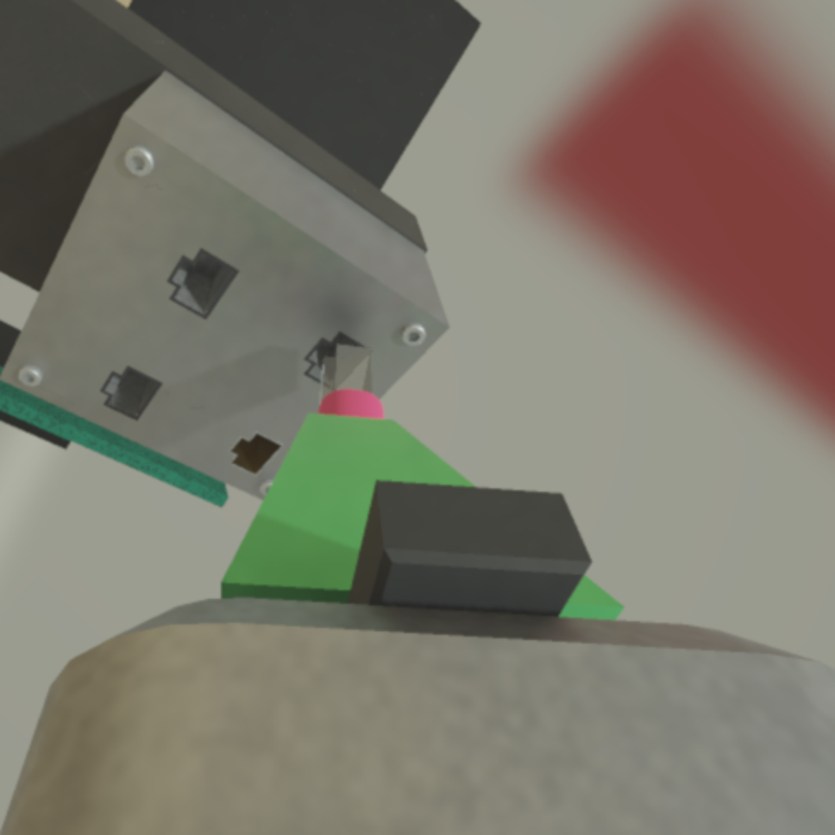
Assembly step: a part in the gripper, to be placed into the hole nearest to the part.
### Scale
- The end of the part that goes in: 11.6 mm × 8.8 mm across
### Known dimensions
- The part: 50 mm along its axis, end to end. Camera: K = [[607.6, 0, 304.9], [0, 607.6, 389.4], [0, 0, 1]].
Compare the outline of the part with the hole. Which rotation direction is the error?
Counterclockwise
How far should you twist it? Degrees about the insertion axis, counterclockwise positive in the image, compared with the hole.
-29
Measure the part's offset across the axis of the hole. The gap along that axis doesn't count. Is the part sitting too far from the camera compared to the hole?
No
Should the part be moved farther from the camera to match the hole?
Yes
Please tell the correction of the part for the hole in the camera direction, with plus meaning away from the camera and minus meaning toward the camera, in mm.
+4.5 mm
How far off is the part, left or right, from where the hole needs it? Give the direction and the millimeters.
2.6 mm right
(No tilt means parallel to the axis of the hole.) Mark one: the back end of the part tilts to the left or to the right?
left
